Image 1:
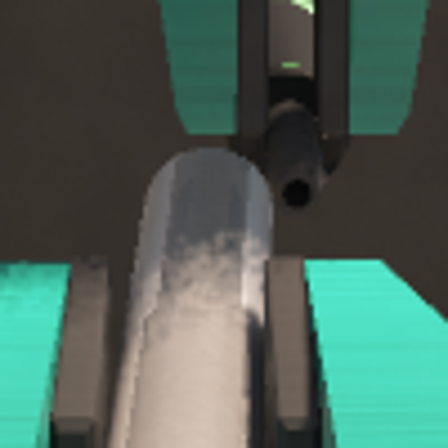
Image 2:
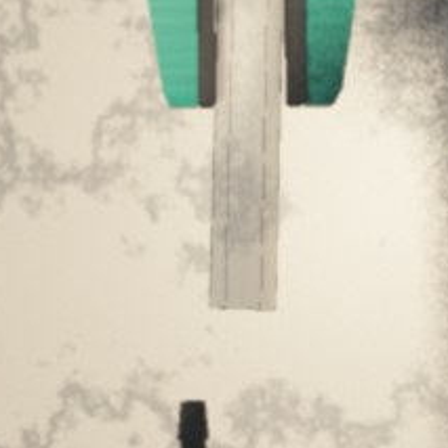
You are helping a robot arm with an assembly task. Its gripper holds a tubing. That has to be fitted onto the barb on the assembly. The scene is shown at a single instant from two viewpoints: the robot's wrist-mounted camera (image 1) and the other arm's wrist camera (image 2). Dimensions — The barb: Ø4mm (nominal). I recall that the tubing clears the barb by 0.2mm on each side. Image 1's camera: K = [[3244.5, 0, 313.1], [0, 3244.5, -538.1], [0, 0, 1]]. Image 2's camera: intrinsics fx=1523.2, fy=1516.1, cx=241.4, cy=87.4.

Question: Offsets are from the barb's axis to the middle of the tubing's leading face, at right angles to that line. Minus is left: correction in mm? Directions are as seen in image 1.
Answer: 6 mm
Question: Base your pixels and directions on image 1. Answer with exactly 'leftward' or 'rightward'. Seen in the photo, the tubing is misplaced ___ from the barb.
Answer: leftward
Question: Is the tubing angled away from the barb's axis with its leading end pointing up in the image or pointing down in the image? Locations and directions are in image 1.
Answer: Up
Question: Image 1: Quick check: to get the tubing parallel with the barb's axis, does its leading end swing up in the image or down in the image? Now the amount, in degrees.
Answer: Down, 3°
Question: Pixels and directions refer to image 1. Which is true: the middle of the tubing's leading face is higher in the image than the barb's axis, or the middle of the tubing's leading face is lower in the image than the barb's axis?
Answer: Higher
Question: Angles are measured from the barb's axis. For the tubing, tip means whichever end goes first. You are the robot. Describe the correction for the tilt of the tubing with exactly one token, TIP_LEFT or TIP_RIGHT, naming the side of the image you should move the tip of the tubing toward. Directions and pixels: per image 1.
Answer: TIP_LEFT
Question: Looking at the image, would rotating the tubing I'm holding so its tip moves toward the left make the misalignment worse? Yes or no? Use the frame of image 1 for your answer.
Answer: No
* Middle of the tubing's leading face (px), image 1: [208, 208]
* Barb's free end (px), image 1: [297, 194]
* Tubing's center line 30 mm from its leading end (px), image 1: [191, 381]
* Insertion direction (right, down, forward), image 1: [-0.04, -0.03, 1.00]
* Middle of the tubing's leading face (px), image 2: [242, 309]
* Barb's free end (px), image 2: [192, 401]
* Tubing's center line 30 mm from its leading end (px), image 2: [248, 64]
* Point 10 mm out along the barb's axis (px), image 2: [192, 318]
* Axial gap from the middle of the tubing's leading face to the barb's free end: 11 mm
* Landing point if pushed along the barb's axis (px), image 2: [243, 403]
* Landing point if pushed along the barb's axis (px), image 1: [208, 165]
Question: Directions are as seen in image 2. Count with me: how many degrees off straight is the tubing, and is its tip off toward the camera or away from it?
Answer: 3 degrees, toward the camera.
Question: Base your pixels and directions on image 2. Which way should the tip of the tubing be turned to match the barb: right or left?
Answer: Right
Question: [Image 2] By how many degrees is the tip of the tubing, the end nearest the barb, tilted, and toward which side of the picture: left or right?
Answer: 2° to the left
